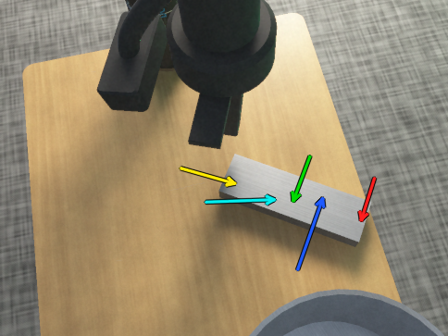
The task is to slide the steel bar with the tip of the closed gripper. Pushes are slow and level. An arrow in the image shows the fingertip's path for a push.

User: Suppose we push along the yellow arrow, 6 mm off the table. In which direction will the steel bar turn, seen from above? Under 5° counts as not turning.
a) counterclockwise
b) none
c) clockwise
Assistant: b
